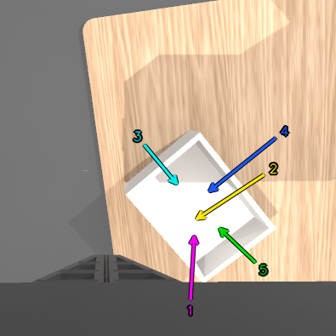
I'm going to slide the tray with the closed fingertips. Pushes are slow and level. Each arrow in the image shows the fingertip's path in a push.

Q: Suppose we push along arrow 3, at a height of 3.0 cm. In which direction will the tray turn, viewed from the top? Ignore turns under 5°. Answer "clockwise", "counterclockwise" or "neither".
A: neither
